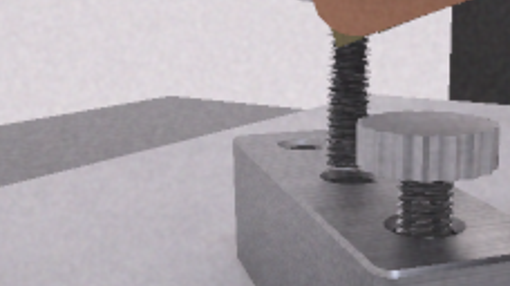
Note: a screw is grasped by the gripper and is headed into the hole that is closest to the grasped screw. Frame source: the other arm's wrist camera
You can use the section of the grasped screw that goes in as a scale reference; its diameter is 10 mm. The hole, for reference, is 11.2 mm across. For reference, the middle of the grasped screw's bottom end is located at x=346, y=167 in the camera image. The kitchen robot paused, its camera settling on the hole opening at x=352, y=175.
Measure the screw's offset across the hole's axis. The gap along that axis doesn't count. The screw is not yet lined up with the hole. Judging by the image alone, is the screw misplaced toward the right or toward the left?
Toward the left
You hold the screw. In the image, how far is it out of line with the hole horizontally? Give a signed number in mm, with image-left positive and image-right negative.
+1.2 mm
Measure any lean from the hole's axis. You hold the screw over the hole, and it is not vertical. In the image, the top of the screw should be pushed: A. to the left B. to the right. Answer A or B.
A
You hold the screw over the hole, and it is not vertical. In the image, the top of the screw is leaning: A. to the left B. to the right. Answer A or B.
B
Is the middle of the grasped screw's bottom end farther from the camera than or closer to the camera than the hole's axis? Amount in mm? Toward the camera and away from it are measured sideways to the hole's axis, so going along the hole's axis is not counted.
1.2 mm farther
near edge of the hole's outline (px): x=352, y=182
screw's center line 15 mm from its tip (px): x=348, y=100
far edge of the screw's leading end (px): x=346, y=164
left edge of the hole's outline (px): x=326, y=175
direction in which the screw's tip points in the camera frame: [-0.03, 0.98, 0.17]
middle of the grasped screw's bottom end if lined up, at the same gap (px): x=352, y=169
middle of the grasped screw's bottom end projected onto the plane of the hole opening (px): x=346, y=174
